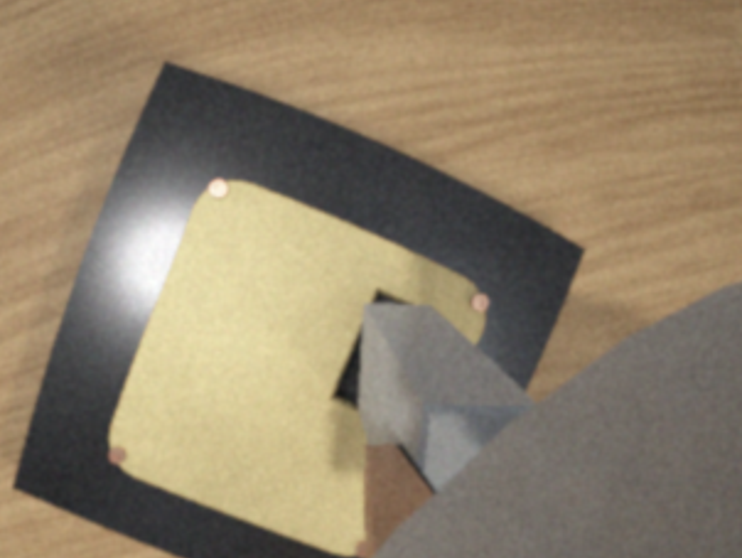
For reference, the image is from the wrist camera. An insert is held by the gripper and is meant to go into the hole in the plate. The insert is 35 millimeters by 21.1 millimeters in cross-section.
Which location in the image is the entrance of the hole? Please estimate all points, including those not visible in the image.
[388, 359]

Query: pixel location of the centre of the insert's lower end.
[393, 357]

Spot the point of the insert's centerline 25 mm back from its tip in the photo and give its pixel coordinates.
[408, 383]

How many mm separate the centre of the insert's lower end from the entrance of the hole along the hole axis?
Can't tell exactly from nearly end-on: probably 0 to 16 mm. A side view would settle it.

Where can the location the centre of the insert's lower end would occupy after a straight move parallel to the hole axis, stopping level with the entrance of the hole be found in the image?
[392, 356]

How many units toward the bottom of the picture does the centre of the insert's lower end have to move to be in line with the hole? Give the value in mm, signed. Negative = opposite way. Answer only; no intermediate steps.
0.8

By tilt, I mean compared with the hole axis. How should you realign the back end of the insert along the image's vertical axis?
Tilt it up

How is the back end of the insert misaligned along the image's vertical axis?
Tilted down

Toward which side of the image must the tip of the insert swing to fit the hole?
Left

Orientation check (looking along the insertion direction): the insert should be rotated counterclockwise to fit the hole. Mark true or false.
False

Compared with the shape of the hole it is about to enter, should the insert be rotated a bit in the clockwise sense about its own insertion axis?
Yes

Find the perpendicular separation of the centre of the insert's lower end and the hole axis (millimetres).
1.5 mm
